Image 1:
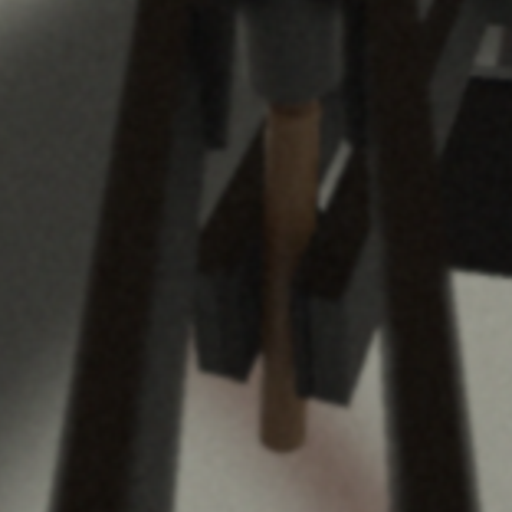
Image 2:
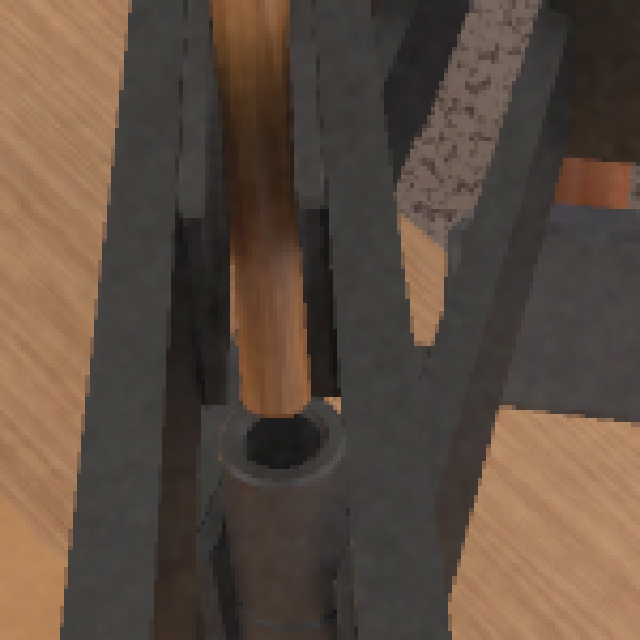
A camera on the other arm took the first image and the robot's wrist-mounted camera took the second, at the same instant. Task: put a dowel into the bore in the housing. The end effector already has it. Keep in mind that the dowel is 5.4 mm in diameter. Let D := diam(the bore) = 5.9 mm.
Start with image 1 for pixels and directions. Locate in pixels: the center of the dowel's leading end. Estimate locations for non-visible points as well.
[293, 99]

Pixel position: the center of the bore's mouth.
[293, 75]

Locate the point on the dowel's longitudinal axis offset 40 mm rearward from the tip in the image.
[282, 432]

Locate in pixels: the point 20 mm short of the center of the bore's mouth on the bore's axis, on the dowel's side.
[302, 222]

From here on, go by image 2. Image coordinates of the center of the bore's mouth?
[282, 434]

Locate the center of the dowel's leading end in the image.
[278, 405]

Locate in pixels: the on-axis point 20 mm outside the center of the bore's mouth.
[262, 229]

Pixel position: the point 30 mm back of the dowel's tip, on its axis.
[251, 27]

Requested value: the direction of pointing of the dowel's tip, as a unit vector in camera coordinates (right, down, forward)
[0.05, 0.96, 0.29]

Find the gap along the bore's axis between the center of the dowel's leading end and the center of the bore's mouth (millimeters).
3.0 mm

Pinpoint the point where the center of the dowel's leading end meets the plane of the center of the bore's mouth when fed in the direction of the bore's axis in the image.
[280, 433]

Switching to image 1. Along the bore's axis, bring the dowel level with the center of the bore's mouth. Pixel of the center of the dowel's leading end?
[292, 76]

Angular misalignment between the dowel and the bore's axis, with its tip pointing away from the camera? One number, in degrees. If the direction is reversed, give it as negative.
13

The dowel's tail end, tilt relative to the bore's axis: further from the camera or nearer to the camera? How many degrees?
nearer, 13°

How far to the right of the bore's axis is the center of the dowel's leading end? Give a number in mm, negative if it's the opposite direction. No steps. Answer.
-0.1

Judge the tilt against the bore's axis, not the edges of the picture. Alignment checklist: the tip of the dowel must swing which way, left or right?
left

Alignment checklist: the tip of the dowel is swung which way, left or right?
right

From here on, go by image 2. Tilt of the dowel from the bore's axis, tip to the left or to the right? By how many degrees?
left, 1°

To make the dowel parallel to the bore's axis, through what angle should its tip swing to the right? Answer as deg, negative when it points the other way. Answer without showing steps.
1
